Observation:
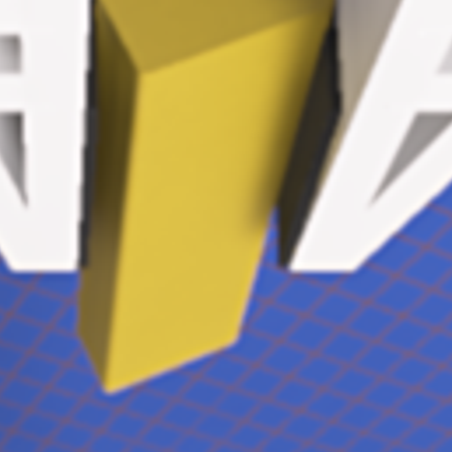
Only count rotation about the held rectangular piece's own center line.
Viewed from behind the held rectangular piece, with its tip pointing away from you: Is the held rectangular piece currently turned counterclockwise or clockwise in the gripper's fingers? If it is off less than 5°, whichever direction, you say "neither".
counterclockwise

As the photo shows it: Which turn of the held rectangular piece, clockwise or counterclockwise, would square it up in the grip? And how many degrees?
24° clockwise

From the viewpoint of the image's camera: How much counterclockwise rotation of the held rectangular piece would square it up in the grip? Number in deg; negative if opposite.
-24
